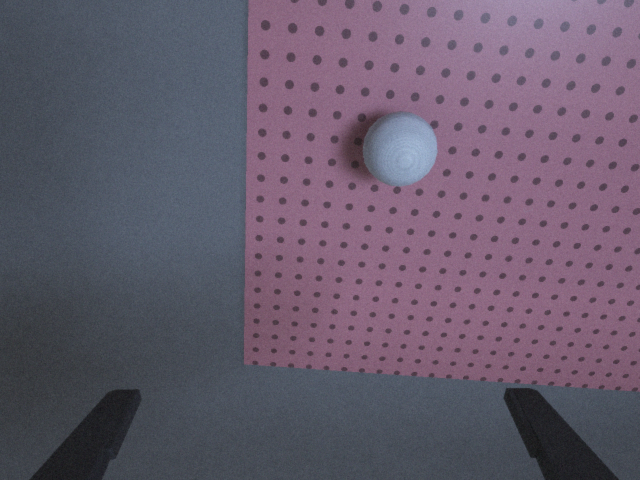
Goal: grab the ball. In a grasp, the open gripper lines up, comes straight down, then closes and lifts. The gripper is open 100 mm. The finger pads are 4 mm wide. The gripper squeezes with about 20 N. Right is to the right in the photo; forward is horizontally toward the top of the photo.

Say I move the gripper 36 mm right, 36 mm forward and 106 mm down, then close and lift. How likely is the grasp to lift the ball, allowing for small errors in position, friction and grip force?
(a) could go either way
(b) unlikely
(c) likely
c
